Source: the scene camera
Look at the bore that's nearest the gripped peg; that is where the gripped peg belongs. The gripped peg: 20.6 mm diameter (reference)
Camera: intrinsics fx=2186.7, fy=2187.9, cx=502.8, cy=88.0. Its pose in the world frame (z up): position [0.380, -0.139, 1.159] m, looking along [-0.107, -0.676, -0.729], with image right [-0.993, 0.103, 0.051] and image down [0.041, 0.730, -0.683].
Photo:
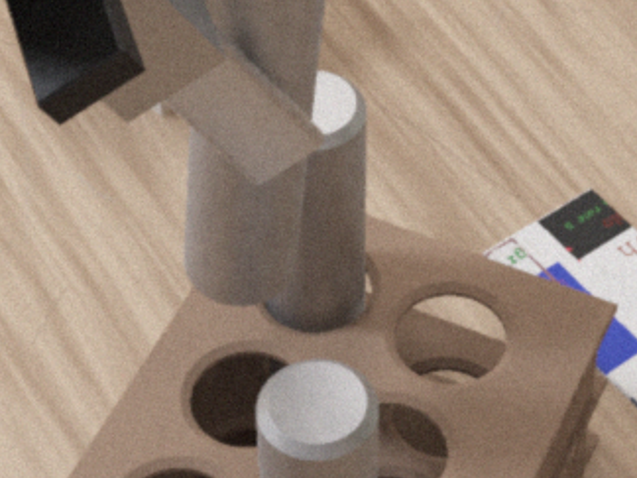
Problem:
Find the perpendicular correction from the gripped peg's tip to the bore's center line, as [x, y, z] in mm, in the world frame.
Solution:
[-0.3, 1.0, 0.0]
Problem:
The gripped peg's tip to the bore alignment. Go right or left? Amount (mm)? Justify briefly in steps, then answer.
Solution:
Tip at (239, 266), bore at (248, 394)
Gap along the axis ≈ 39.6 mm
Pushed straight in, it lands at (246, 390)
Its miss has a component of 1.6 px left
Scale that way ≈ 5.08 px/mm
Offset = 1.6 / 5.08 = 0.3 mm
So: 0.3 mm right
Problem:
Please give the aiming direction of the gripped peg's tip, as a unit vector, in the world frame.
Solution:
[0.08, -0.06, -1.00]
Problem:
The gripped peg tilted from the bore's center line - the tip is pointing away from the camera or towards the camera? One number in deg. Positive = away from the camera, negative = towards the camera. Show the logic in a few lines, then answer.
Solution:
If it were straight, the gripped peg would be seen about 39° from end-on
It's seen about 35° from end-on
Its upper end leans 39 - 35 = 4° towards the camera, so its tip points away from the camera
So: +4
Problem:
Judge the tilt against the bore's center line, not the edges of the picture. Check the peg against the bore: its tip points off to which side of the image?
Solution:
Left
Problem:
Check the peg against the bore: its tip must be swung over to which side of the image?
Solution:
Right
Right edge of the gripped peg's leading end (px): (284, 265)
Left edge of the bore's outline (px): (189, 399)
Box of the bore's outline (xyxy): [189, 347, 307, 444]
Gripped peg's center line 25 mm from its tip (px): (245, 184)
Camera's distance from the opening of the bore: 44.1 cm
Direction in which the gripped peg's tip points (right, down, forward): [-0.14, 0.64, 0.76]
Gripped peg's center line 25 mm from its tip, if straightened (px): (234, 178)
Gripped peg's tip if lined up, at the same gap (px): (241, 270)
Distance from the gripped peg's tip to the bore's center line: 1.1 mm
